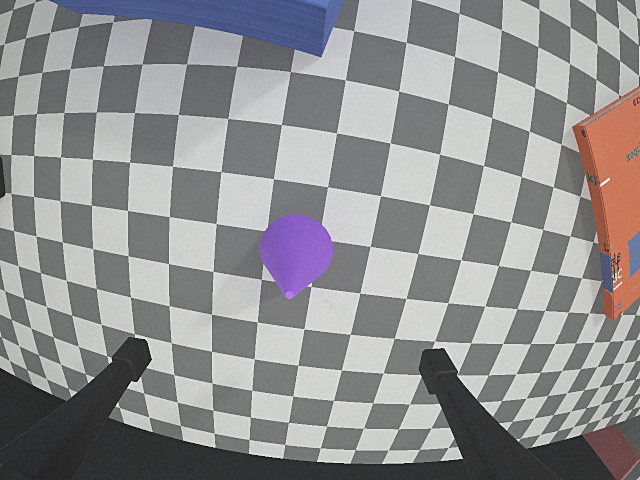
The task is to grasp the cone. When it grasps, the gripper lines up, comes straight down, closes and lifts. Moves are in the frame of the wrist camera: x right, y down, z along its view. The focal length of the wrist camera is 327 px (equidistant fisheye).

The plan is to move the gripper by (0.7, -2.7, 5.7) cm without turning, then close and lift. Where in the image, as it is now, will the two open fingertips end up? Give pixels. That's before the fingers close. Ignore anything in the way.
(208, 270) and (403, 274)

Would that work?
Yes

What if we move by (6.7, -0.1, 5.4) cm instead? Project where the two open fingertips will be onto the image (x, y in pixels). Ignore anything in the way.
(320, 322) and (498, 316)

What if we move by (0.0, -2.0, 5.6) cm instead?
(196, 282) and (391, 288)
